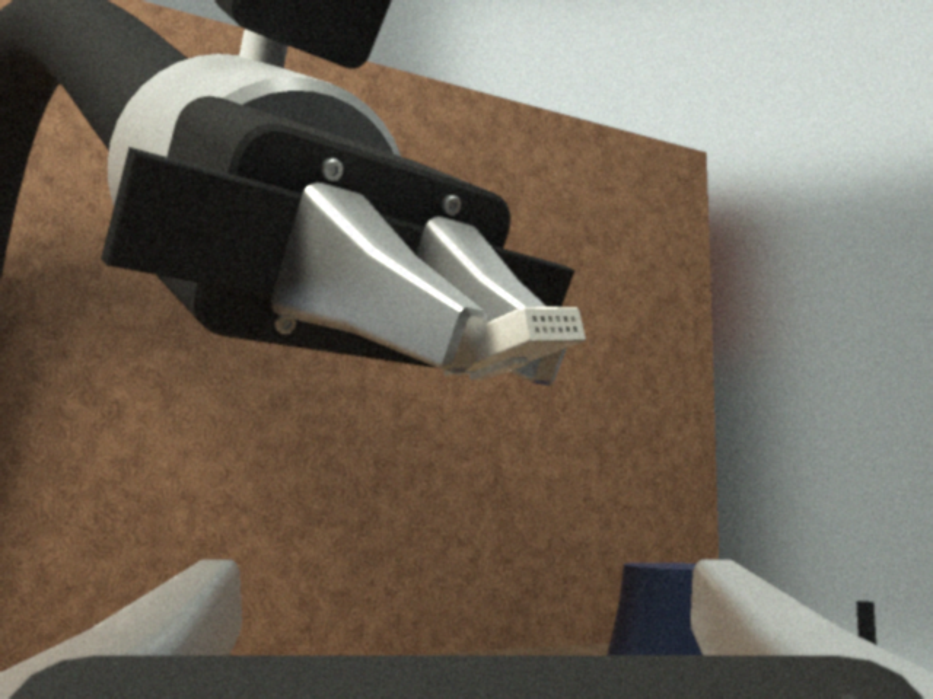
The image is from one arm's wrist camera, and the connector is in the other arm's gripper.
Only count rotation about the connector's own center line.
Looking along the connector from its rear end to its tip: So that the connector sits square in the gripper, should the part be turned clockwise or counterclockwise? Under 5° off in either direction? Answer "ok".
Counterclockwise

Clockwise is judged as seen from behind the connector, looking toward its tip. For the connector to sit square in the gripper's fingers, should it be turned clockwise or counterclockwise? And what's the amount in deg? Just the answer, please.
9.1° counterclockwise

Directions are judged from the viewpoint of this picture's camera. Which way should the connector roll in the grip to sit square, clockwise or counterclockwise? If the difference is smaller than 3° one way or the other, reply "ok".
Clockwise
